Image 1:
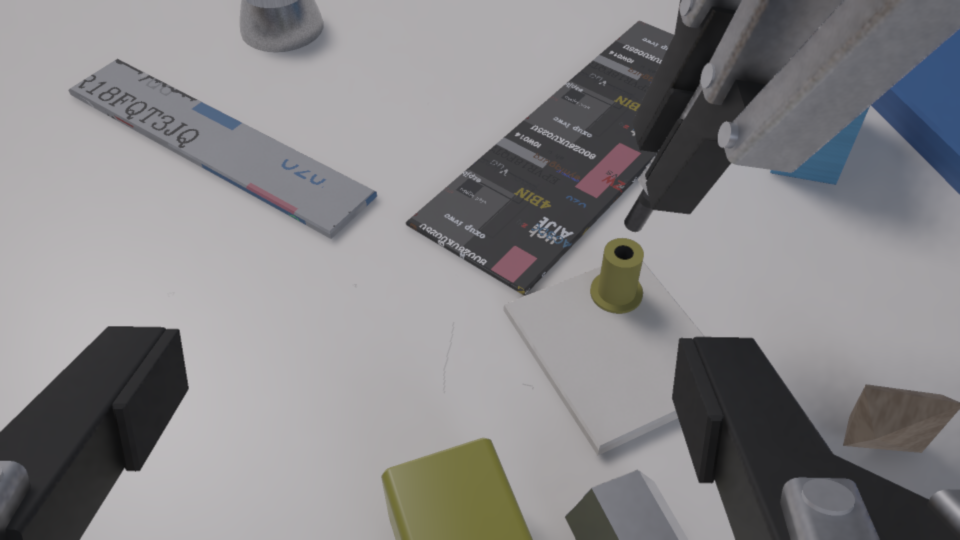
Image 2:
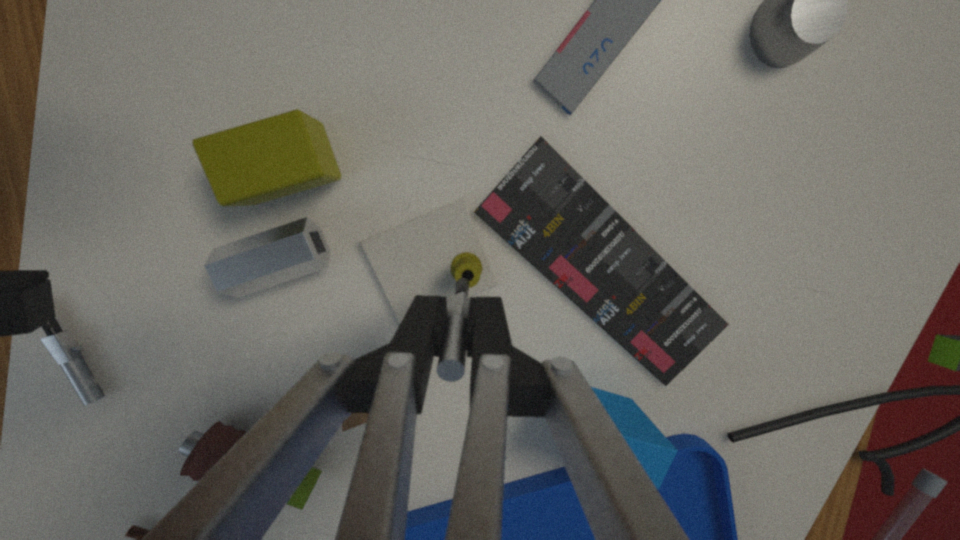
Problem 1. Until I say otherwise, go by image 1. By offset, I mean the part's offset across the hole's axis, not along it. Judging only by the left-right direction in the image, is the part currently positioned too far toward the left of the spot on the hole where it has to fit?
No
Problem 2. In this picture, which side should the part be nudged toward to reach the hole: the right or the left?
It should be nudged toward the left.
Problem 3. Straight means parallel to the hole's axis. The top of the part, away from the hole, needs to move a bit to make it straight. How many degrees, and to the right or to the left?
14.7° to the left
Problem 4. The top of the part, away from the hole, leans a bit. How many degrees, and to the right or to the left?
14.7° to the right
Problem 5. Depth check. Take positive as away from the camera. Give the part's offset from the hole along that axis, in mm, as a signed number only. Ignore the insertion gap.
-2.0
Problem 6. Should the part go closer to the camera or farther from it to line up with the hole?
Farther
